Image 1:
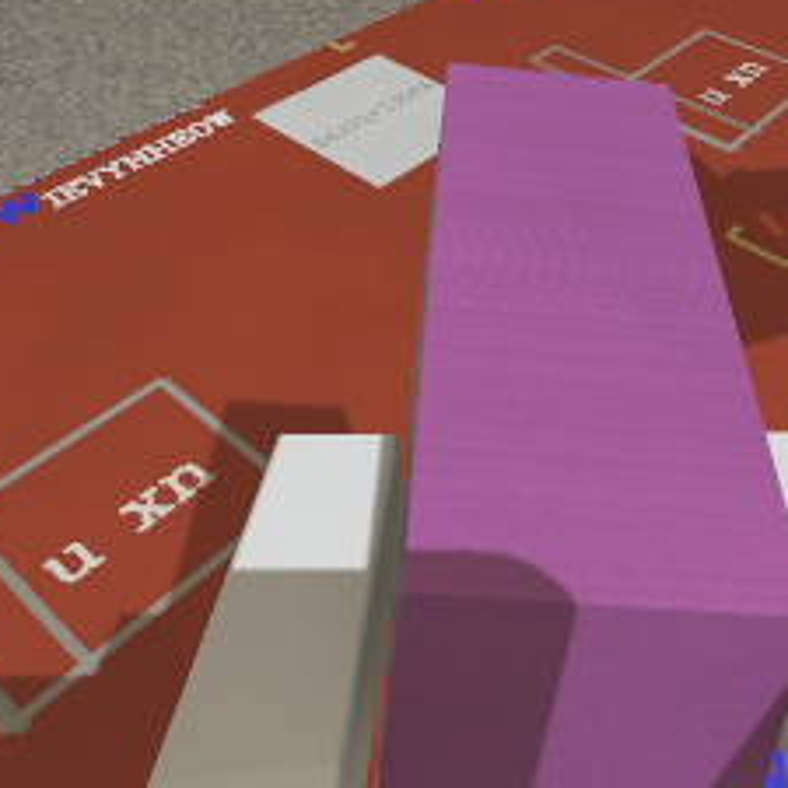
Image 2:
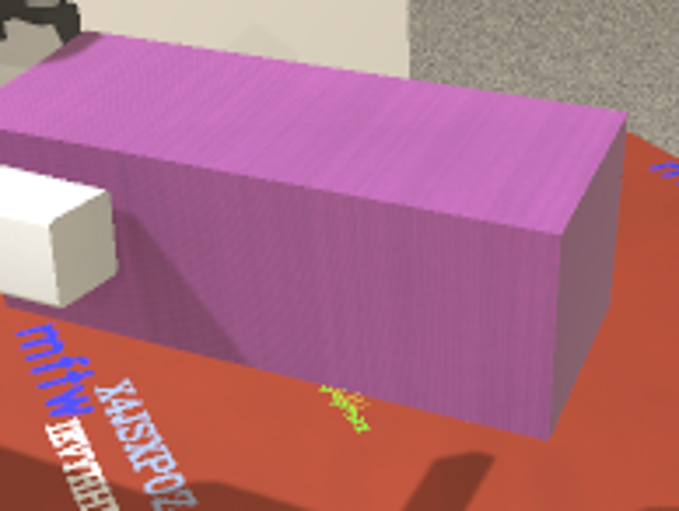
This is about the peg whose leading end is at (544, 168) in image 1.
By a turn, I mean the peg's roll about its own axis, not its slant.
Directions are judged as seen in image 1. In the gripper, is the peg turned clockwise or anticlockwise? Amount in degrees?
clockwise, 9°

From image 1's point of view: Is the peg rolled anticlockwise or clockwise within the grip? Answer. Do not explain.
clockwise
